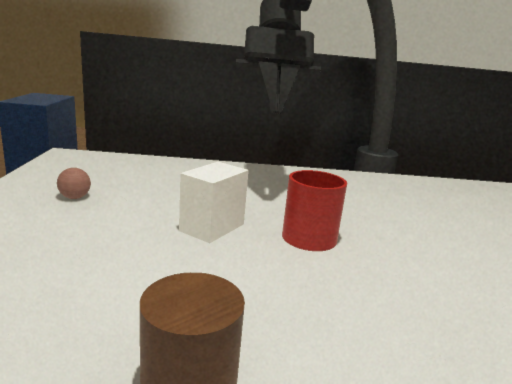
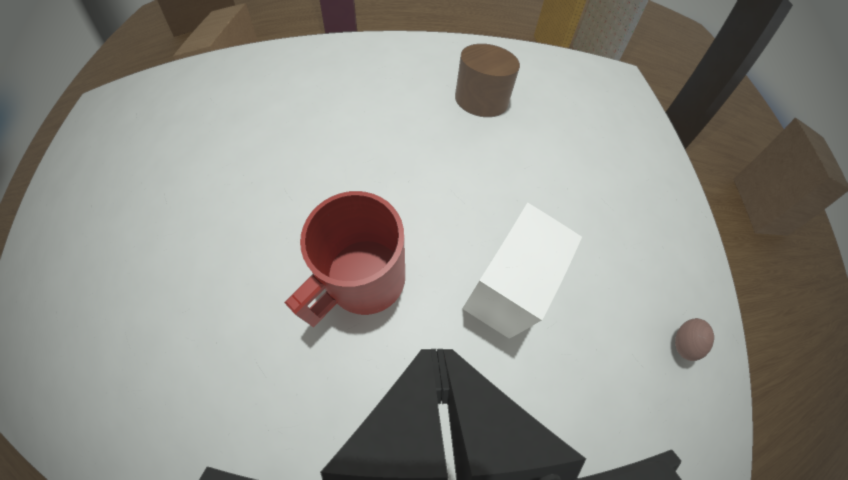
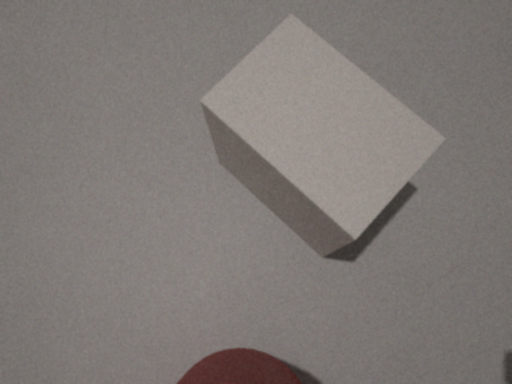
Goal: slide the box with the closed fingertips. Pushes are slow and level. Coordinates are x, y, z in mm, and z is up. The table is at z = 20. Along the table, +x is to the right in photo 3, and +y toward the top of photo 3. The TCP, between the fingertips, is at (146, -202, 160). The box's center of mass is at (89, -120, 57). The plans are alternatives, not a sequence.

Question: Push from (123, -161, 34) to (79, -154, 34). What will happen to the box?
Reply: It slides, and turns clockwise by about 20° (seen from above).

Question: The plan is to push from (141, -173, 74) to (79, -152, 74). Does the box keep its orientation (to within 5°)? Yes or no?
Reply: No

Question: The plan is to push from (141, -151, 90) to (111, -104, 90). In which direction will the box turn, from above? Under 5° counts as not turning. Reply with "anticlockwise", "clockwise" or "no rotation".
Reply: anticlockwise

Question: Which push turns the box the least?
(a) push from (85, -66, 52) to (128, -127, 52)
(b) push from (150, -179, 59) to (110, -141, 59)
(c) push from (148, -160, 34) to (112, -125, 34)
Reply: (b)

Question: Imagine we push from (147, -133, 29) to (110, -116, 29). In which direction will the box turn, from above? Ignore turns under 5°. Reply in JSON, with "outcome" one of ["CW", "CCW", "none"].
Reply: {"outcome": "CCW"}

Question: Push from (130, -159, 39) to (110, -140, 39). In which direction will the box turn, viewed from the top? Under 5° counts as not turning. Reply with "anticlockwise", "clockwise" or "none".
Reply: none

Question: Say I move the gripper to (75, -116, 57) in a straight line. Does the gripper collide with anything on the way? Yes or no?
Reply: Yes

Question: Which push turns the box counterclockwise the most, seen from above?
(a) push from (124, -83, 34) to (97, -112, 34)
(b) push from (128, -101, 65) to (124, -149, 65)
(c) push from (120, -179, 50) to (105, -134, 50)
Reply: (c)

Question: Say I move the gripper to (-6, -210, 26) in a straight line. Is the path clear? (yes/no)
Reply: no
